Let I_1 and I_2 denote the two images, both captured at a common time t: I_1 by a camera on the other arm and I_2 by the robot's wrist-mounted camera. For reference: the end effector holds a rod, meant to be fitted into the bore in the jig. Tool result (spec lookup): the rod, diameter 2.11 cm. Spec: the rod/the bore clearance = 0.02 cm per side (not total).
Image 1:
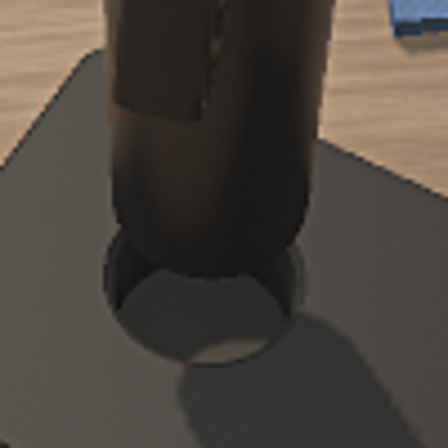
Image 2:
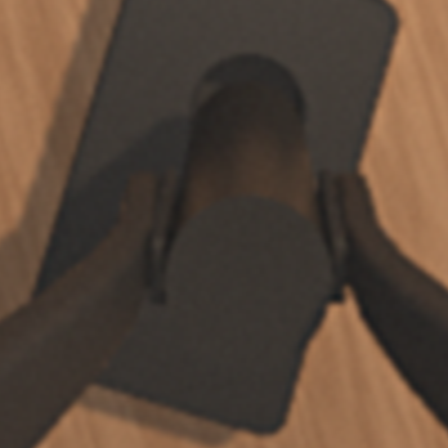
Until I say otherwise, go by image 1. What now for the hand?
It's lined up and straight, so slide it straight in.
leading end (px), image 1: [209, 194]
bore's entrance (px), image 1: [204, 276]
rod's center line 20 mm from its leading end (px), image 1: [214, 87]
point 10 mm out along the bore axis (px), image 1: [205, 232]
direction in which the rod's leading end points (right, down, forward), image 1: [0.12, 0.58, 0.81]
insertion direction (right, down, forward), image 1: [0.12, 0.58, 0.81]
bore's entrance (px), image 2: [247, 113]
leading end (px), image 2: [247, 139]
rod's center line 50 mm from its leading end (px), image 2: [248, 239]
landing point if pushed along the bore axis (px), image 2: [247, 114]
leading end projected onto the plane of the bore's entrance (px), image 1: [205, 276]
